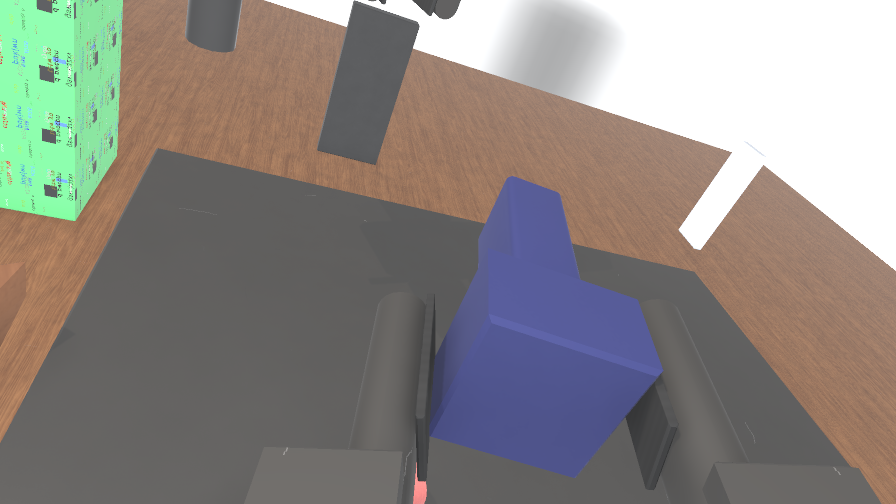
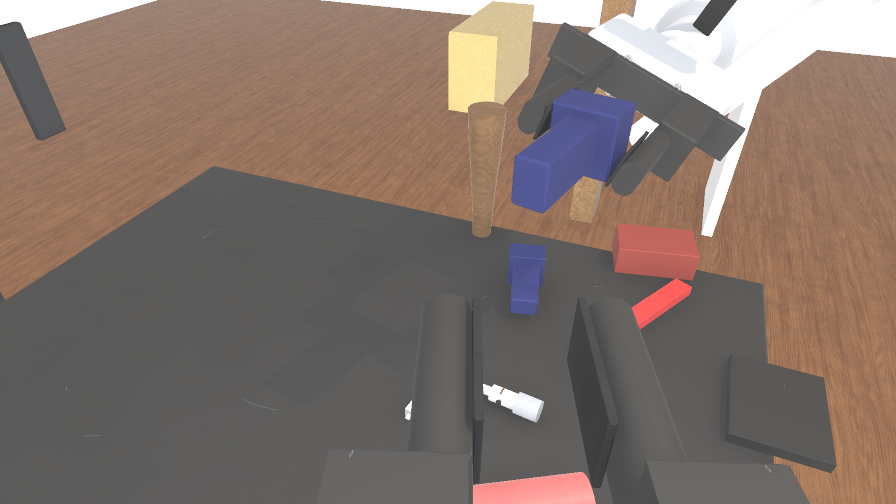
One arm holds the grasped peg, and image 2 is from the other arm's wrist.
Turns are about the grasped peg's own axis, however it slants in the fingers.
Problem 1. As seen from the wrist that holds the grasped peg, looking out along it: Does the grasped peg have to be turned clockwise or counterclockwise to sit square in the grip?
Counterclockwise
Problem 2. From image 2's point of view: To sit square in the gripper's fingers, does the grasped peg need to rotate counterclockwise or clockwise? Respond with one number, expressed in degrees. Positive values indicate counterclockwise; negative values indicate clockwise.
-20
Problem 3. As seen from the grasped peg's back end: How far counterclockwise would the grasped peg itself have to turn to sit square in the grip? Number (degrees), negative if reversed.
20
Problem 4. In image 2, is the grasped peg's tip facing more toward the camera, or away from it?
Toward
